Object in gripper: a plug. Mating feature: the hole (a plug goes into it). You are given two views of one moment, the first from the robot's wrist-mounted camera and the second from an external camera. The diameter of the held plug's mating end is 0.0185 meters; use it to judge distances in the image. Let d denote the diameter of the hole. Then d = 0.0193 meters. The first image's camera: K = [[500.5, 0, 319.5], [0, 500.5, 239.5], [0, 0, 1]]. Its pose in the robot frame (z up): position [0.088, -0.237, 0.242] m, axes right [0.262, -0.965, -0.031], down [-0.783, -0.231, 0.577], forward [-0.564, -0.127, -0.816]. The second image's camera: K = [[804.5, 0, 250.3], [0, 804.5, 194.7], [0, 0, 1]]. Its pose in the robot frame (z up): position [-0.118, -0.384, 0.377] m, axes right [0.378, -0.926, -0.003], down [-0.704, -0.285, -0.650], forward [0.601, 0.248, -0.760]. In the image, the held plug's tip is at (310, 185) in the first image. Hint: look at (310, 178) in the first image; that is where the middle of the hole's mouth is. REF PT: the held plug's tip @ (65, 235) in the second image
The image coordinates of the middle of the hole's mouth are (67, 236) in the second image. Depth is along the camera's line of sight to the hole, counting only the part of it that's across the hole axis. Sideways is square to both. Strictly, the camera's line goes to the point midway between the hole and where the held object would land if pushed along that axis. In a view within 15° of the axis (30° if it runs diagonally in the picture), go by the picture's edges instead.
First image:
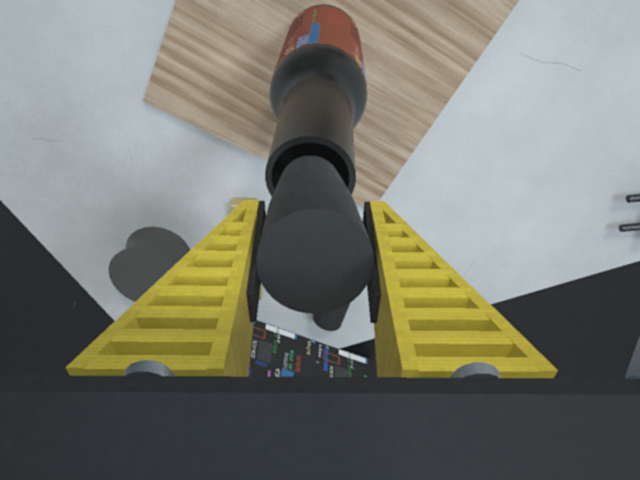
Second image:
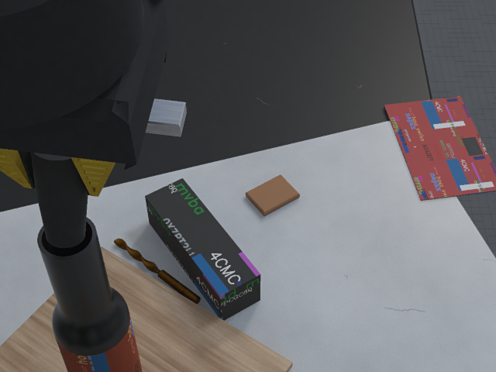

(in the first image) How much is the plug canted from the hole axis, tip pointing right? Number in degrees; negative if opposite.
-3
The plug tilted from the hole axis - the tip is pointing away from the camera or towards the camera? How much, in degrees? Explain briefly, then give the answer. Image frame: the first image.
If it were straight, the plug would be seen about 29° from end-on
It's seen about 18° from end-on
Its back end leans 29 - 18 = 11° towards the camera, so its tip points away from the camera
Answer: 11 deg away
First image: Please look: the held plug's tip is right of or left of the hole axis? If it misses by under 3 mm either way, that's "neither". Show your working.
Tip at (310, 185), hole at (310, 178)
Gap along the axis ≈ 1.6 mm
Pushed straight in, it lands at (310, 181)
Its miss has a component of 0.3 px right
Scale that way ≈ 4.05 px/mm
Offset = 0.3 / 4.05 = 0.1 mm
Answer: neither
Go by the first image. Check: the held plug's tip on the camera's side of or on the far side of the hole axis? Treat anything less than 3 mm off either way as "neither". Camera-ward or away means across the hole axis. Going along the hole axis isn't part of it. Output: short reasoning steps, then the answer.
The first image: tip at (310, 185), hole at (310, 178)
The second image: tip at (65, 235), hole at (67, 236)
Let g be the gap along the axis, d the offset away from the first image's camera, and s the offset to the right in the first image
s ≈ 0.1 mm
In the first image it looks 1.5 mm out along the axis: 0.48 g + 0.88 d = 1.5
In the second image it looks 0.5 mm out along the axis: 0.64 g - 0.65 d - 0.42 s = 0.5
Solving: g = 1.7 mm, d = 0.8 mm
Answer: neither
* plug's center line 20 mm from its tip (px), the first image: (312, 214)
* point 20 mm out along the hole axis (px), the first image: (306, 223)
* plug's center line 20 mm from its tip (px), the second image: (62, 194)
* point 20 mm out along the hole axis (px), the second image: (57, 202)
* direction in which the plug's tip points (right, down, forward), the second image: [-0.09, 0.78, 0.62]
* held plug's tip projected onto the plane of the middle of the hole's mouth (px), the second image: (66, 237)
